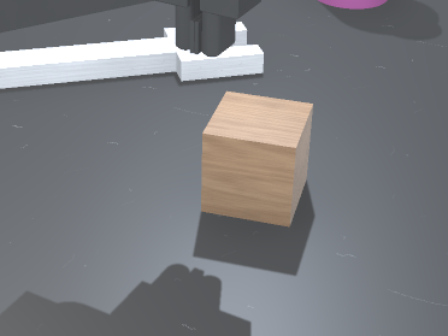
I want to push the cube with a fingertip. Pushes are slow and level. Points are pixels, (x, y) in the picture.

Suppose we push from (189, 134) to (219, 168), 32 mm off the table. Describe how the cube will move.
It slides, and turns counterclockwise by about 35° (seen from above).
